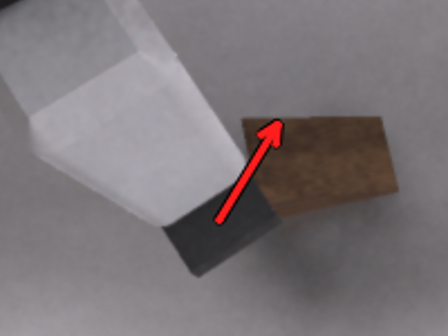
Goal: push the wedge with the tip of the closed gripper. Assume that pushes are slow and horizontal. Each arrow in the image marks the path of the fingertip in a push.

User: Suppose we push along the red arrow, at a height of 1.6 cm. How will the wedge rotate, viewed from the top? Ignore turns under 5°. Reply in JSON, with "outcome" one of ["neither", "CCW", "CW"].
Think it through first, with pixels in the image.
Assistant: The push goes from [219, 220] to [277, 124].
In the image, it goes mostly up.
The center of mass is at [307, 164]. Projected to the push's height, it's at [305, 158].
The push's line passes left of the center of mass.
Pushing up, left of the center of mass, turns it clockwise.
Answer: {"outcome": "CW"}
